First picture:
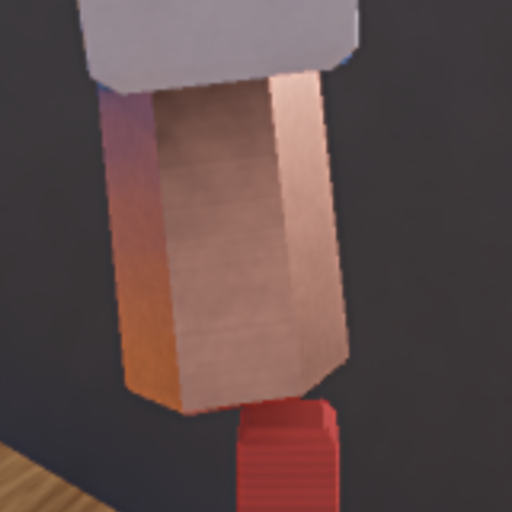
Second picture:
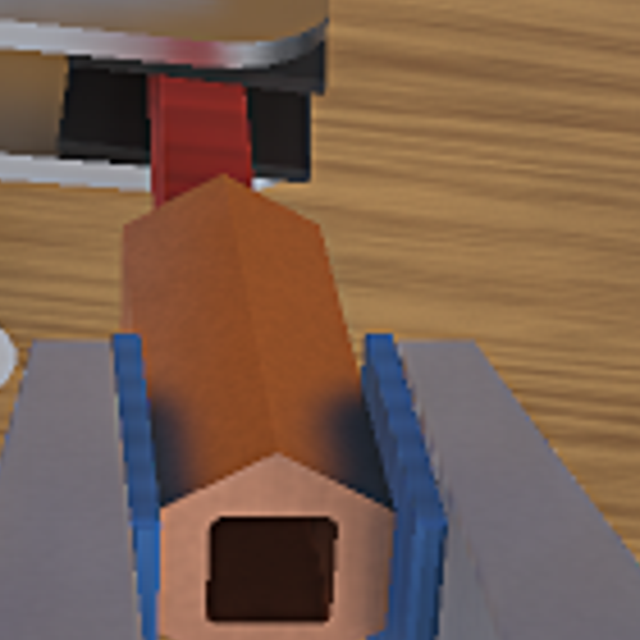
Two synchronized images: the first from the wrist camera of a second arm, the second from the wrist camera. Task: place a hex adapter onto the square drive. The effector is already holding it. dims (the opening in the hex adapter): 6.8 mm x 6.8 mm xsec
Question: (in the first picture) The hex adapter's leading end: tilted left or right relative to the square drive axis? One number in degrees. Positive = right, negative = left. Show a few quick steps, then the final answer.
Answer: Leading end at [239, 376]
10 mm back along its center line: [223, 220]
If it were straight, that would be at [239, 220]
The difference has a component of 16.4 px left
At about 15.23 px/mm, that's 16.4 / 15.23 = 1.1 mm
Its rear end leans asin(1.1 / 10) = 6° that way, so its leading end points right
So: 6

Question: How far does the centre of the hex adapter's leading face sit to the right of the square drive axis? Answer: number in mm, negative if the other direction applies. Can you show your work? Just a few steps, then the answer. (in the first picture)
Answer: Leading end at [239, 376], square drive at [287, 413]
Gap along the axis ≈ 2.3 mm
Pushed straight on, it lands at [239, 412]
Its miss has a component of 49.0 px left
Scale that way ≈ 15.4 px/mm
Offset = 49.0 / 15.4 = 3.2 mm
So: -3.2

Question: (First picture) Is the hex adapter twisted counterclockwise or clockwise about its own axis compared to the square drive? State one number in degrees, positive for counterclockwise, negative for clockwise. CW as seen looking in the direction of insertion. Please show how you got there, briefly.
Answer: Across its leading end, its midline runs from [133, 391] to [343, 362]
Matched to the square drive, that would run from [134, 388] to [343, 364]
So it's rolled about 5° counterclockwise
So: 5
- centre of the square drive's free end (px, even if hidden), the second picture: [208, 294]
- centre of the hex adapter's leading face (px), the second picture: [218, 273]
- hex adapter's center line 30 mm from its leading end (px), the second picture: [263, 530]
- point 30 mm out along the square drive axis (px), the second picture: [226, 593]
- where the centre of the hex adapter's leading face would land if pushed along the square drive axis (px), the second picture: [217, 254]
